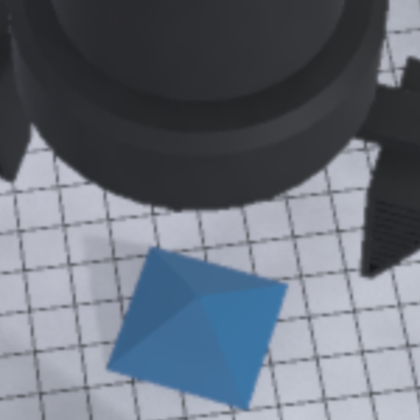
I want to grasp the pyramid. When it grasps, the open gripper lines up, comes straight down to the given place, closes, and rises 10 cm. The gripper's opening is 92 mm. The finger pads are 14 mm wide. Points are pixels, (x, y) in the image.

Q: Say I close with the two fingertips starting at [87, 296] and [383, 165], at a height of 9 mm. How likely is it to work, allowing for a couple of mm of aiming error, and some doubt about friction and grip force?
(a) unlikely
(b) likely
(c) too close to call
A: a
